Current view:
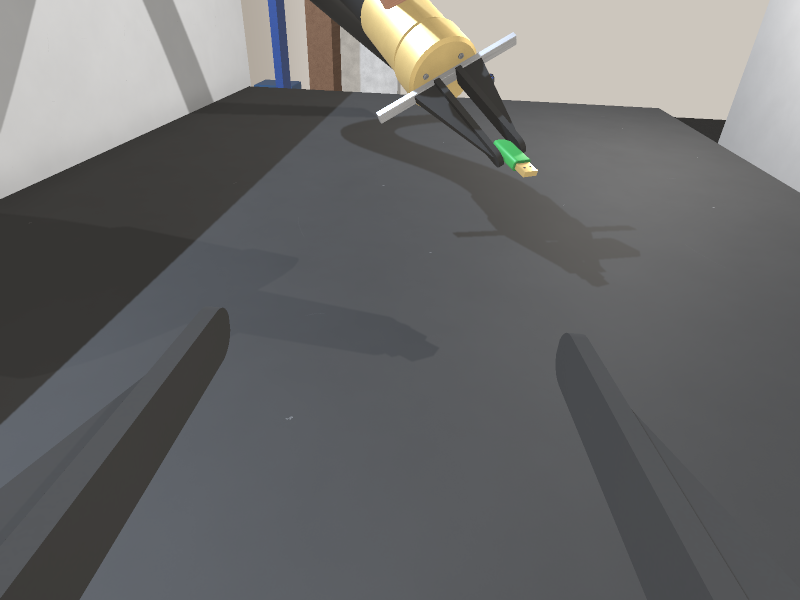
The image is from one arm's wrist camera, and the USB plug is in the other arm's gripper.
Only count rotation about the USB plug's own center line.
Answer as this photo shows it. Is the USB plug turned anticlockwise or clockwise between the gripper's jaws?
clockwise
